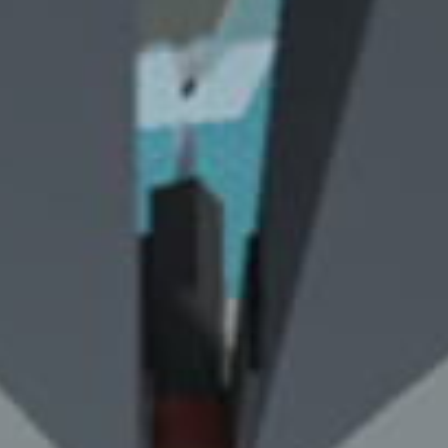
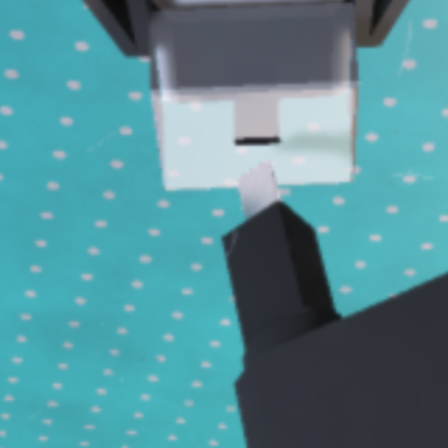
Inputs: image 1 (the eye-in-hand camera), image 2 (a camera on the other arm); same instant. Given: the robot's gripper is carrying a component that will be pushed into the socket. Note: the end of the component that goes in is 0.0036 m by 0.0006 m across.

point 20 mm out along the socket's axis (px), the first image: [225, 277]
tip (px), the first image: [185, 127]
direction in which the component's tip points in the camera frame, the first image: [0.00, -0.95, 0.33]
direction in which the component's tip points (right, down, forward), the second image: [-0.17, -0.82, 0.55]
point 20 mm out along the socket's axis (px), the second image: [266, 337]
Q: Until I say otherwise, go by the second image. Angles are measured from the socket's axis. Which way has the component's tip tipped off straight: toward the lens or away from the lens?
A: Away from the lens, by 11°.
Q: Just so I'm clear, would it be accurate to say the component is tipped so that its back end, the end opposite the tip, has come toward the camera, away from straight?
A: Yes
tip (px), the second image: [254, 170]
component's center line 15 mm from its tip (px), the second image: [282, 296]
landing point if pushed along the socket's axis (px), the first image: [178, 91]
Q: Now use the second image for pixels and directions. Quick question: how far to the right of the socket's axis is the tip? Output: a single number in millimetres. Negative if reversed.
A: 0
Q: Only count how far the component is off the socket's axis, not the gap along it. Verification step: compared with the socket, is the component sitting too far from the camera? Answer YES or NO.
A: NO
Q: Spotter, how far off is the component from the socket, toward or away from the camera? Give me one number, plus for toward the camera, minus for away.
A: +1 mm
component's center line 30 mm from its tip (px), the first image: [188, 404]
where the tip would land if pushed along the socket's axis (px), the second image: [252, 134]
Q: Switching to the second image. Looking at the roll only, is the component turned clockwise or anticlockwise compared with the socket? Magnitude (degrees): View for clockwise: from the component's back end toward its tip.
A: Can't tell exactly from this view: somewhere between 13° anticlockwise and 41° anticlockwise. I'd look again from closer, or from another side.
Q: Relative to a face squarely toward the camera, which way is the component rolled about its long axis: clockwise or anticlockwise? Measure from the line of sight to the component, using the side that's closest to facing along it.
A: anticlockwise
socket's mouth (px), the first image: [188, 88]
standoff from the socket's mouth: 4 mm
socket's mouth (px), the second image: [257, 141]
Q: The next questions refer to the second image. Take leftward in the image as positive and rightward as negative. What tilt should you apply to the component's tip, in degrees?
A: -7°
